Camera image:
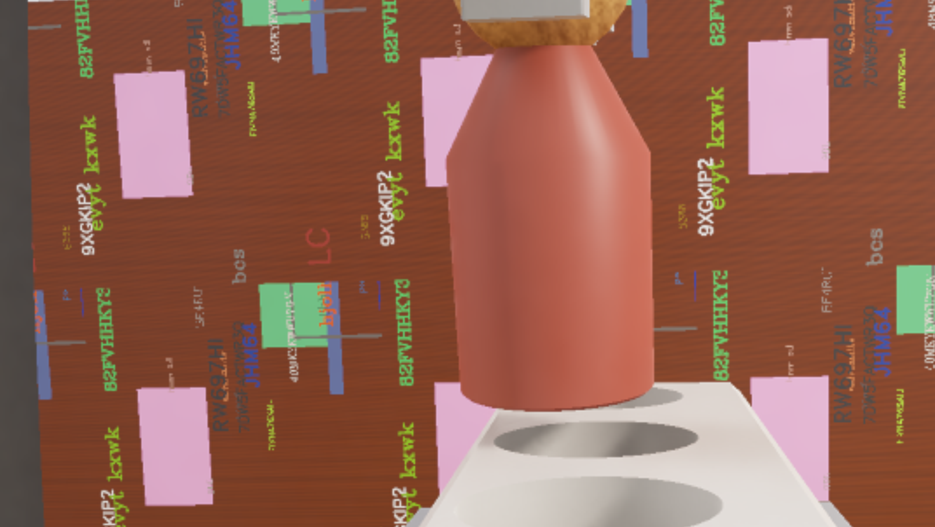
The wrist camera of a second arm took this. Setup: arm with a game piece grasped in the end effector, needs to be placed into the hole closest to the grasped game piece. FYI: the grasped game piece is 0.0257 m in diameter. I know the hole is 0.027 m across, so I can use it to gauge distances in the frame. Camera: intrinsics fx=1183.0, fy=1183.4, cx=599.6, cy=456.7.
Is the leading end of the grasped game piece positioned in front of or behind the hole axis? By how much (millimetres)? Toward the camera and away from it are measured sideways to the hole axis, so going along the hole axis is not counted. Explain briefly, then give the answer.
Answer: Leading end at (557, 388), hole at (596, 438)
Gap along the axis ≈ 6.2 mm
Pushed straight in, it lands at (559, 434)
Its miss has a component of 4.3 px away from the viewer
Scale that way ≈ 1.33 px/mm
Offset = 4.3 / 1.33 = 3.2 mm
So: 3.2 mm behind

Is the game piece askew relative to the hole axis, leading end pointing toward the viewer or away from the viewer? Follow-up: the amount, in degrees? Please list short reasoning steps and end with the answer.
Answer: If it were straight, the game piece would be seen about 82° from end-on
It's seen about 77° from end-on
Its tail end leans 82 - 77 = 5° toward the viewer, so its leading end points away from the viewer
So: 5 degrees away

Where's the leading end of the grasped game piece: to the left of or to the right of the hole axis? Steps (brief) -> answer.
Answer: Leading end at (557, 388), hole at (596, 438)
Gap along the axis ≈ 6.2 mm
Pushed straight in, it lands at (559, 434)
Its miss has a component of 37.0 px to the left
Scale that way ≈ 7.52 px/mm
Offset = 37.0 / 7.52 = 4.9 mm
So: left

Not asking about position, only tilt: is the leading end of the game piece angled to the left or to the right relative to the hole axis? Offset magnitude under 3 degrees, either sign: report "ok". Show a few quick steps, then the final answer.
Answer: Leading end at (557, 388)
30 mm back along its center line: (548, 156)
If it were straight, that would be at (551, 156)
The difference has a component of 2.9 px to the left
At about 7.86 px/mm, that's 2.9 / 7.86 = 0.4 mm
Its tail end leans asin(0.4 / 30) = 1° that way, so its leading end points to the right
So: ok

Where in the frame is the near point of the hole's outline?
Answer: (598, 457)

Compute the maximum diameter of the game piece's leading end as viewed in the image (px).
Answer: 185

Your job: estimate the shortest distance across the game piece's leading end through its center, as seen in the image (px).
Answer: 43

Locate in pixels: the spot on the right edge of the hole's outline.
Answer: (698, 435)

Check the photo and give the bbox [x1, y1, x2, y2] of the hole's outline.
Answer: [493, 421, 698, 458]

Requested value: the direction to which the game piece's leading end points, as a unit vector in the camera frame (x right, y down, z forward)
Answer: [0.03, 0.96, 0.29]

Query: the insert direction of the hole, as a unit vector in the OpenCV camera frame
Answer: [0.02, 0.98, 0.19]

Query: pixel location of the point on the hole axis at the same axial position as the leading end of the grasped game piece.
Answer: (595, 391)
